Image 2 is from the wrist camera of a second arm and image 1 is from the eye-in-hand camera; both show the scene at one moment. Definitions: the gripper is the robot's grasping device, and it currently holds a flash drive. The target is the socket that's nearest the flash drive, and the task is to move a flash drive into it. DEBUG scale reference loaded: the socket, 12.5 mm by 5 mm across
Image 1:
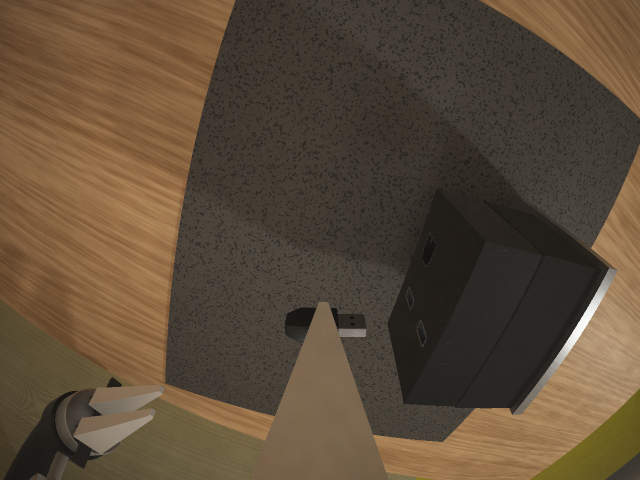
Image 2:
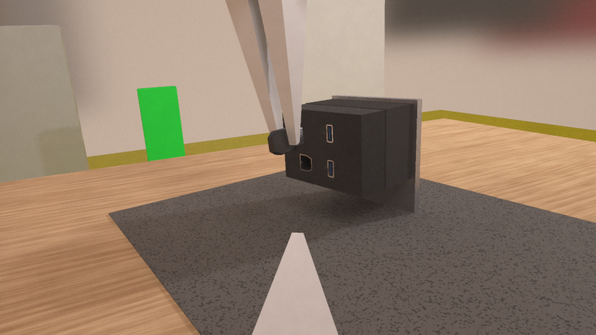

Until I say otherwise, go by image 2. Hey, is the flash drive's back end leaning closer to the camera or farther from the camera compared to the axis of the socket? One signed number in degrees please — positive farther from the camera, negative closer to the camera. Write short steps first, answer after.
If it were straight, the flash drive would be seen about 49° from end-on
It's seen about 38° from end-on
Its back end leans 49 - 38 = 11° closer to the camera, so its tip points farther from the camera
Answer: -11
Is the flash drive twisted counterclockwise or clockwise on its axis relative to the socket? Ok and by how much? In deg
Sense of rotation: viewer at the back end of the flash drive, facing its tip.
6° counterclockwise
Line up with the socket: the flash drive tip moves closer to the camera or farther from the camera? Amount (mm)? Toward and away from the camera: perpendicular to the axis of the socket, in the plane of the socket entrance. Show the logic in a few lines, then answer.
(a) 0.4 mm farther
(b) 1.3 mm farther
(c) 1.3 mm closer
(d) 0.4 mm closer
Image 2: tip at [300, 135], socket at [329, 133]
Image 1: tip at [364, 325], socket at [421, 333]
Let g be the gap along the axis, d the offset away from image 2's camera, and s the offset downward in image 2
s ≈ -3.6 mm
In image 2 it looks 21.0 mm out along the axis: 0.7 g + 0.71 d + 0.01 s = 21.0
In image 1 it looks 24.9 mm out along the axis: 0.92 g - 0.15 d + 0.36 s = 24.9
Solving: g = 28.7 mm, d = 1.3 mm
Answer: c
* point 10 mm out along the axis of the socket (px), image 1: [401, 330]
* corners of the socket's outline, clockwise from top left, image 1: [420, 320], [426, 337], [422, 345], [416, 328]
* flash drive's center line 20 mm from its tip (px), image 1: [319, 324]
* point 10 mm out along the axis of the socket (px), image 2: [320, 135]
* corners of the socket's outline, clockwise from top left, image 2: [327, 125], [331, 126], [332, 141], [327, 141]
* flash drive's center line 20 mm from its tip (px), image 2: [284, 140]
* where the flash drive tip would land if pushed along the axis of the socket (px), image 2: [327, 129]
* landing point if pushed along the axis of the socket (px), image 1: [424, 334]
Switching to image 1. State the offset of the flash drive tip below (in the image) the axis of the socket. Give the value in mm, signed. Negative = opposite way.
0.3
